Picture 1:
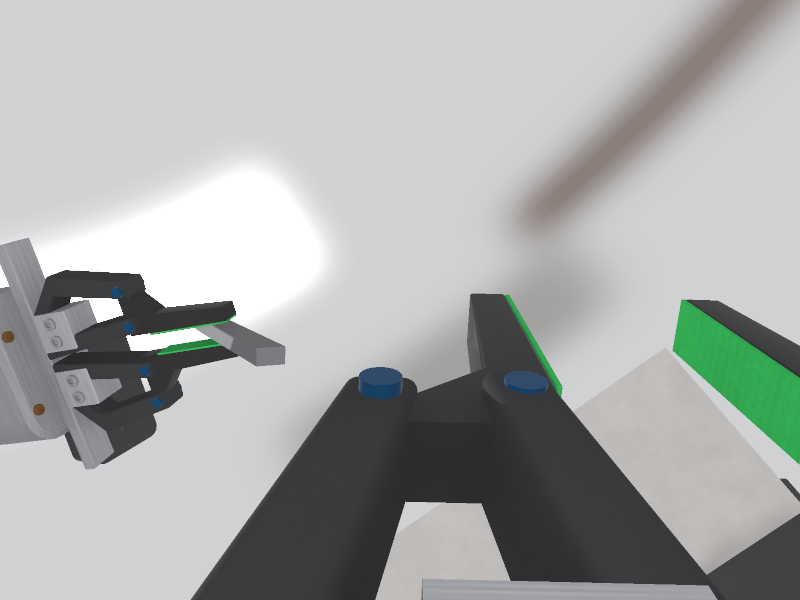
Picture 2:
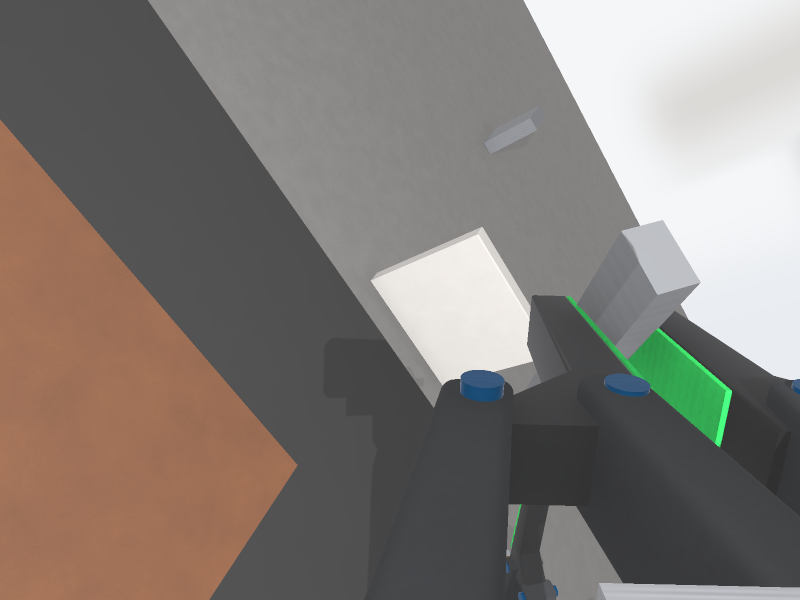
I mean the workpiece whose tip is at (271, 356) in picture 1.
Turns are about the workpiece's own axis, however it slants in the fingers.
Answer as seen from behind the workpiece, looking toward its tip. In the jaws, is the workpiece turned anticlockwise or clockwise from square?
anticlockwise

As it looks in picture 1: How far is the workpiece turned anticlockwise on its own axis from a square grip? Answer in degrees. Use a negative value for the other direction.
-18.5

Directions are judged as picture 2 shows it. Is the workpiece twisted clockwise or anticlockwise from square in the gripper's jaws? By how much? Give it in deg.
anticlockwise, 18.5 deg
